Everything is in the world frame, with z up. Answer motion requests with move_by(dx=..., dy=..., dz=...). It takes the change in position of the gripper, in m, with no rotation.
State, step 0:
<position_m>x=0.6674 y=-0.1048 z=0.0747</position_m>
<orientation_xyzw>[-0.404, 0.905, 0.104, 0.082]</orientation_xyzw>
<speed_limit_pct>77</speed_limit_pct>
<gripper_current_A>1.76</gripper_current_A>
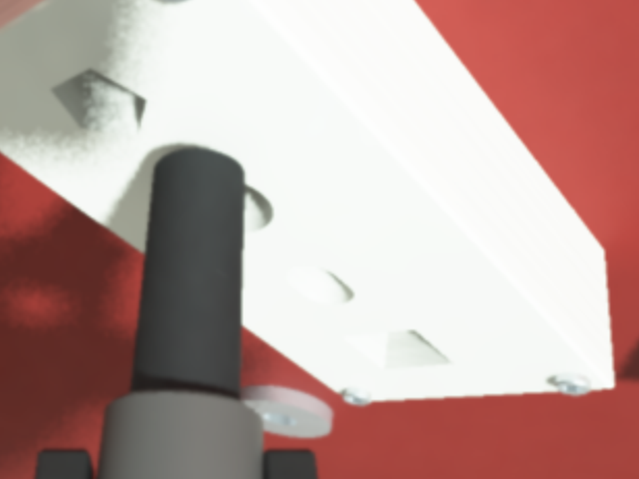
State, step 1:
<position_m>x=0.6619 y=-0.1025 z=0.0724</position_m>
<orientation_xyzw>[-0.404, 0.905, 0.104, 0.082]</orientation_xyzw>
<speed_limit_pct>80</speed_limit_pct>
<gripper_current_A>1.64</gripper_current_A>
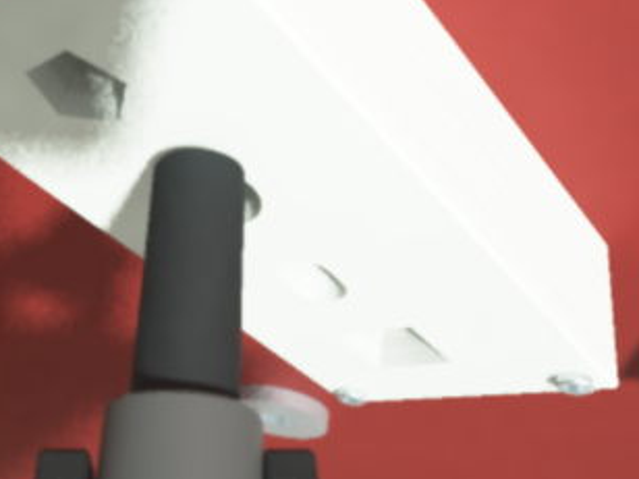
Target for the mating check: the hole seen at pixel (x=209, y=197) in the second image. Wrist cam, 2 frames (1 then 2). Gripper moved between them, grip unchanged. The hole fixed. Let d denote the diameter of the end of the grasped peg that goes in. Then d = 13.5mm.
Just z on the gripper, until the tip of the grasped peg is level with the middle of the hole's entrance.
move_by(dx=0.0000, dy=0.0000, dz=-0.0022)

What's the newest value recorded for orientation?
[-0.404, 0.905, 0.104, 0.082]

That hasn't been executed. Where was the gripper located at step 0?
x=0.6674 y=-0.1048 z=0.0747

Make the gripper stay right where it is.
move_by(dx=0.0000, dy=0.0000, dz=0.0000)
